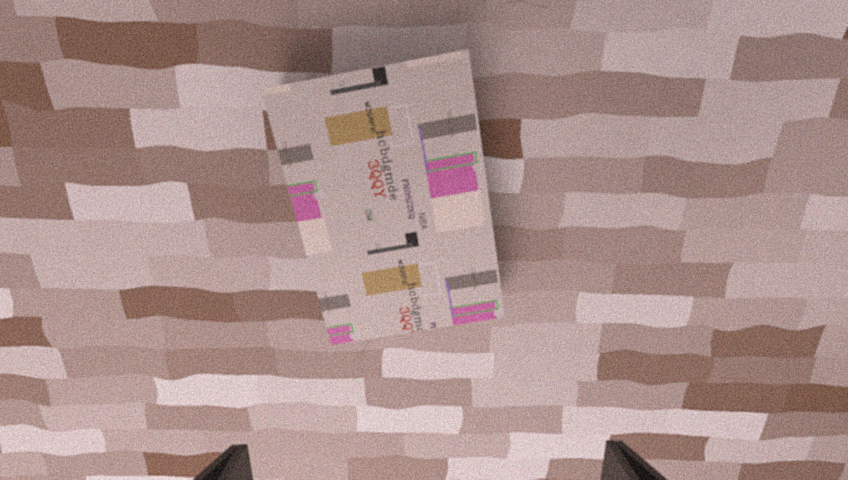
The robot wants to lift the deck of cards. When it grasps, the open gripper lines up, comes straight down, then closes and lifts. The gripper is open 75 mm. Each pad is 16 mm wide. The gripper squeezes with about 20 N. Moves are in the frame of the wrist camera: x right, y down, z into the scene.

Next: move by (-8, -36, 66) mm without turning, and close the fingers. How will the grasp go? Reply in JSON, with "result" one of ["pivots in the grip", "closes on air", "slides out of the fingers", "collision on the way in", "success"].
{"result": "success"}

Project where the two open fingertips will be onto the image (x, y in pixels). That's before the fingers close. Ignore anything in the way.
(300, 279) and (505, 276)

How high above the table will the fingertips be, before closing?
6 mm

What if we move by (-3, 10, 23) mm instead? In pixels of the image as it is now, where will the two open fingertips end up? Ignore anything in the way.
(273, 467) and (553, 464)
